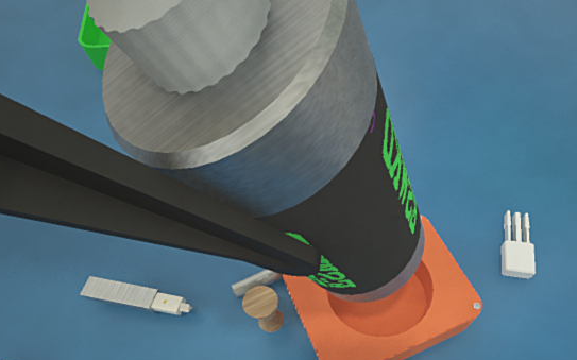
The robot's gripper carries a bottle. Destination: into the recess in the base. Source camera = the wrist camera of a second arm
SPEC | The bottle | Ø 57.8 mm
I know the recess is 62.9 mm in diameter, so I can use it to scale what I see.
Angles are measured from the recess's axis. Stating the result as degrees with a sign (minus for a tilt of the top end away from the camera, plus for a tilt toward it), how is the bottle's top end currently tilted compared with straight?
+12°
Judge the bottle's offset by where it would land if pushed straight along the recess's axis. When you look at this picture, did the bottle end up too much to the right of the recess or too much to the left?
left
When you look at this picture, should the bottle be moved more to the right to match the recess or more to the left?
right
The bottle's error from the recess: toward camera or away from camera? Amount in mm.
Away from camera, 2 mm.
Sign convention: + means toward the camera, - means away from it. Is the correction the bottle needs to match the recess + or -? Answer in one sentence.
The correction is +.
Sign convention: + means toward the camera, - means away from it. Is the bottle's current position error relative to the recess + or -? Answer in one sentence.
The error is -.
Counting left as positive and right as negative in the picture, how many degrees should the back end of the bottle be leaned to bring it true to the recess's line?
-18°
